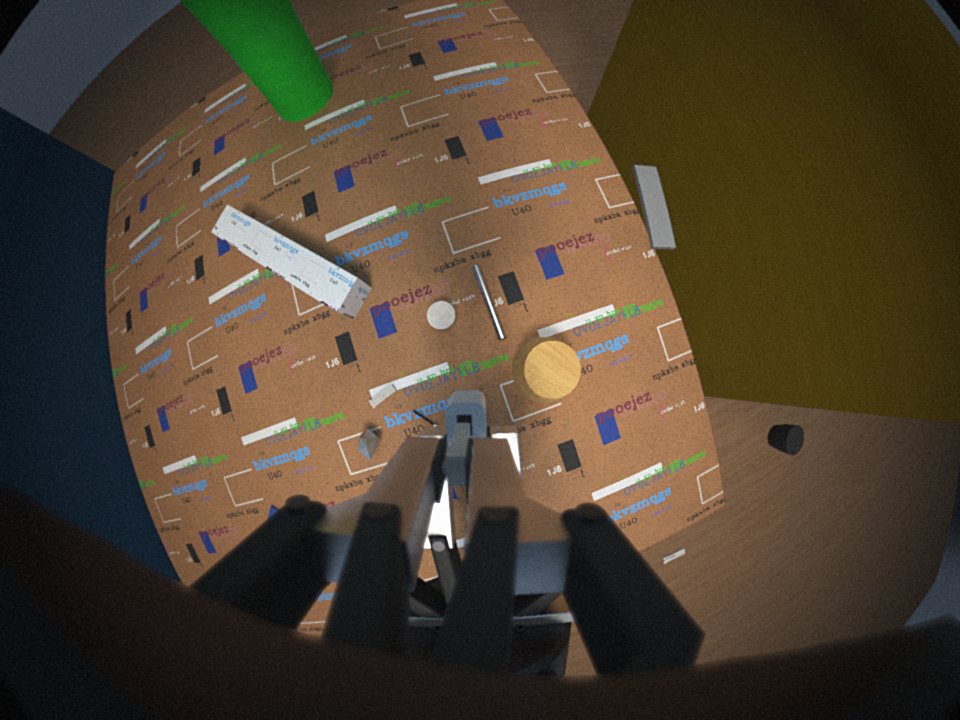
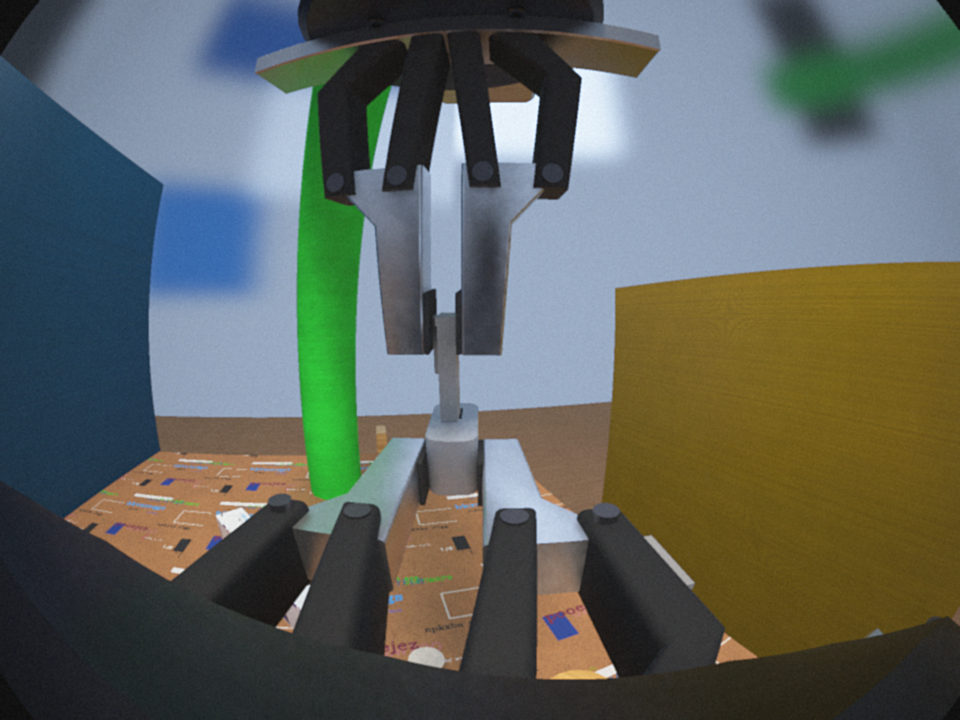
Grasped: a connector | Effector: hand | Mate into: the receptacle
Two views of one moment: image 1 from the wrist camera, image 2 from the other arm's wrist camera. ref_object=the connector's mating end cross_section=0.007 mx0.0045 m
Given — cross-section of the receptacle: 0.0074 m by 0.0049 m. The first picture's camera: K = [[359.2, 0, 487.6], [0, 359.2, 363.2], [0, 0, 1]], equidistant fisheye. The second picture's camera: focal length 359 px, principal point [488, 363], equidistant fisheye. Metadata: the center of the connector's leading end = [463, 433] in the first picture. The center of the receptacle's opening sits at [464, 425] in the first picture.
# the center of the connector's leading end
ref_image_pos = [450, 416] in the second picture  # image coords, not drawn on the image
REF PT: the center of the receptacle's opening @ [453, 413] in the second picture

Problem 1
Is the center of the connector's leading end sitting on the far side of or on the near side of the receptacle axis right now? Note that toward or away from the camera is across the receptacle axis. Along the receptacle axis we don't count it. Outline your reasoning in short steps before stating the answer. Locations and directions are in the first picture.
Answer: The first picture: tip at [463, 433], receptacle at [464, 425]
The second picture: tip at [450, 416], receptacle at [453, 413]
Let g be the gap along the axis, d the offset away from the first picture's camera, and s the offset to the right in the first picture
s ≈ 0.0 mm
In the first picture it looks 2.5 mm out along the axis: 0.34 g + 0.94 d = 2.5
In the second picture it looks -0.9 mm out along the axis: 0.91 g - 0.39 d - 0.12 s = -0.9
Solving: g = 0.1 mm, d = 2.6 mm
=> far side
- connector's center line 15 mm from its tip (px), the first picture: [460, 452]
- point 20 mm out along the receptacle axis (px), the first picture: [460, 450]
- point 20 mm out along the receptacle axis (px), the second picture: [451, 342]
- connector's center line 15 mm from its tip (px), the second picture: [449, 362]
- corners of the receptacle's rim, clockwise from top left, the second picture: [446, 407], [463, 408], [461, 419], [443, 418]
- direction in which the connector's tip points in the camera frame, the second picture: [0.00, 0.96, 0.28]
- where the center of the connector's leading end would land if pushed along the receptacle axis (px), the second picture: [450, 417]
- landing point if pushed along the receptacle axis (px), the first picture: [463, 432]
